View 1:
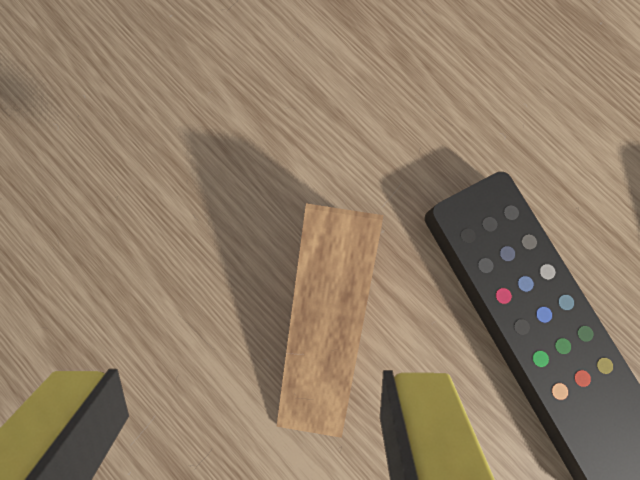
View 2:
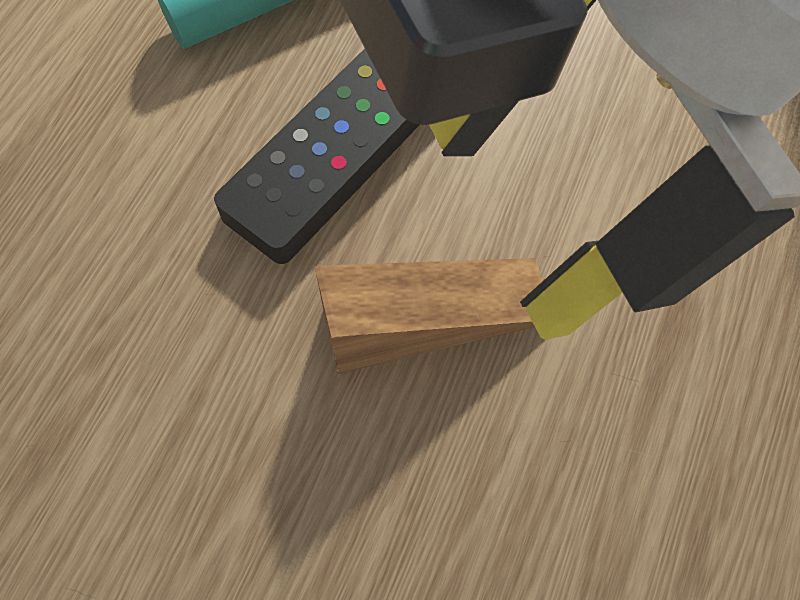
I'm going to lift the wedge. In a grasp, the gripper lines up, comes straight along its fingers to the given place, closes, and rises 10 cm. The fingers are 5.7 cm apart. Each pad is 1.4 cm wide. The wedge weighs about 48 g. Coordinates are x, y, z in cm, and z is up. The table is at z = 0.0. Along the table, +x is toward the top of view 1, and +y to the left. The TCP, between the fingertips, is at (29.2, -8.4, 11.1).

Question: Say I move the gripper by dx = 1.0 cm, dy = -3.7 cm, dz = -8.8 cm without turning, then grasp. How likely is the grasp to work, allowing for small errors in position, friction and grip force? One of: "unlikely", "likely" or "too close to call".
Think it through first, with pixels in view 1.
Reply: Open fingertips: (306, 321) and (434, 322)
Their height above the table: 2.3 cm
Way in: a finger hits the wedge at (305, 337).
Answer: unlikely

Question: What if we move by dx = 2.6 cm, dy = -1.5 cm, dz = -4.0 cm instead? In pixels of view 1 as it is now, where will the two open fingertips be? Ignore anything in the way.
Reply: (235, 282) and (406, 282)

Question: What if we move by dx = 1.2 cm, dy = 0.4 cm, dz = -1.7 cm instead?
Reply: (145, 331) and (356, 332)

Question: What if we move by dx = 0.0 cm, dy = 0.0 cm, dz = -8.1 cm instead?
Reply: (221, 345) and (353, 346)
